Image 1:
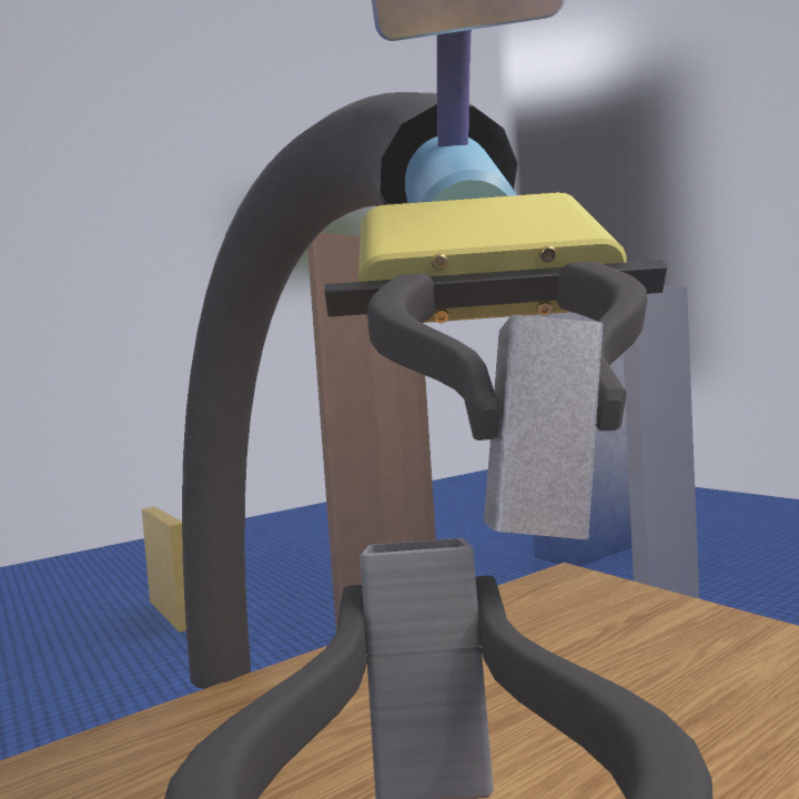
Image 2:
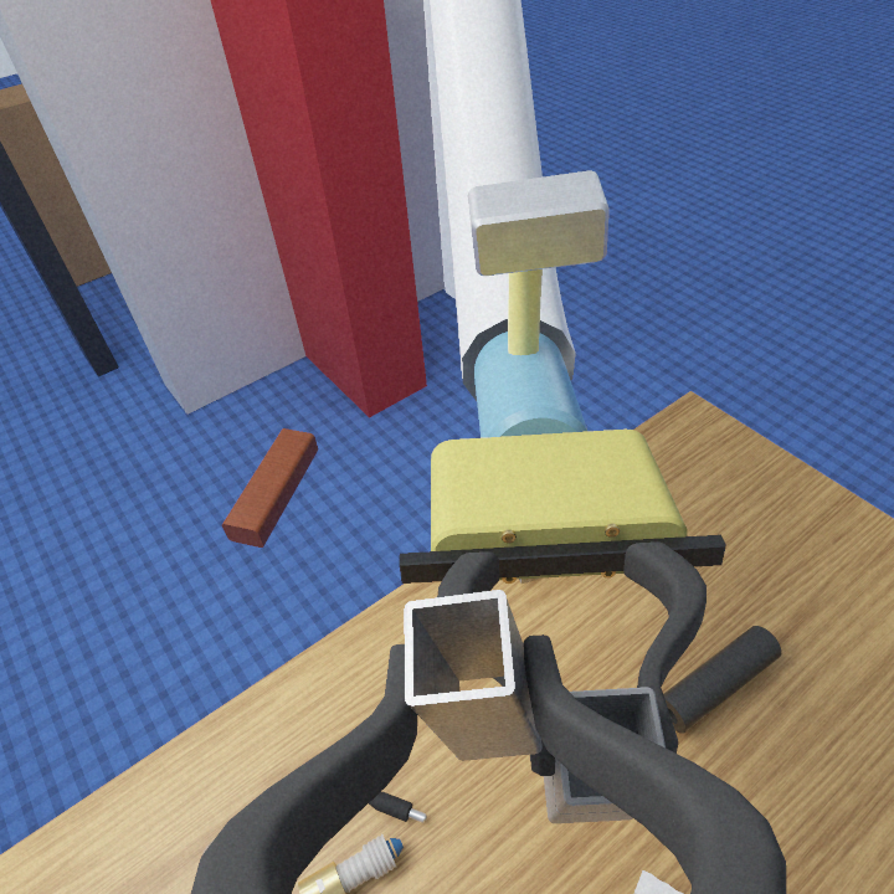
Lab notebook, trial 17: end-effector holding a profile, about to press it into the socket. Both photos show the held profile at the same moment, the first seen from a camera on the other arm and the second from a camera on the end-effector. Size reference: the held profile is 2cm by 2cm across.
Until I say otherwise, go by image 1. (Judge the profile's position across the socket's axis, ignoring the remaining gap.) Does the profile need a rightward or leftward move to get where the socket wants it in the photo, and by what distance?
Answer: Leftward, 27.1 mm

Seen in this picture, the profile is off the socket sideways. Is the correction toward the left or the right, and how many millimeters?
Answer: Toward the left, 27.1 mm

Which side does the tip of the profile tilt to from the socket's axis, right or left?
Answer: left

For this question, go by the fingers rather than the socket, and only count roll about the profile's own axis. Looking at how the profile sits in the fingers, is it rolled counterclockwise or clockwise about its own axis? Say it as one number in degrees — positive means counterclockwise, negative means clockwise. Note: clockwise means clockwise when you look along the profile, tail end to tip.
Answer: 0

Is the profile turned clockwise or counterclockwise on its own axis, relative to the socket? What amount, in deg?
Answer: counterclockwise, 1°

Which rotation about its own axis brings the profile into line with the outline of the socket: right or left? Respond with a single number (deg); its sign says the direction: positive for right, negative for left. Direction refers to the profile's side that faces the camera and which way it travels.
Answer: -1

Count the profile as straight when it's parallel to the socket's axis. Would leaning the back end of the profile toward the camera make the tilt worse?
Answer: Yes

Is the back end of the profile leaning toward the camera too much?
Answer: Yes

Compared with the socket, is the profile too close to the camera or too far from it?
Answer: Too close

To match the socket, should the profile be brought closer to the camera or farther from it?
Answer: Farther
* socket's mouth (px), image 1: (416,545)
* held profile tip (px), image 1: (532,529)
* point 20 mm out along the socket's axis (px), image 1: (409,461)
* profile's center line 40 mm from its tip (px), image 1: (545,353)
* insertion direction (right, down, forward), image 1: [0.07, 0.99, -0.13]
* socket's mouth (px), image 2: (611,743)
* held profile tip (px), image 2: (495,712)
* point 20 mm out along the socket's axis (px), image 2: (625,726)
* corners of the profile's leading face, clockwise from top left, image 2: (452,675), (532,666), (542,753), (456,761)
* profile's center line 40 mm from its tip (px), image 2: (463,656)
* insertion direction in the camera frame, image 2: [0.04, 0.53, 0.85]
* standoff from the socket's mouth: 2.3 mm
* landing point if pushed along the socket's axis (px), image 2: (495,714)
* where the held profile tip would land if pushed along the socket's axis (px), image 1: (533,540)
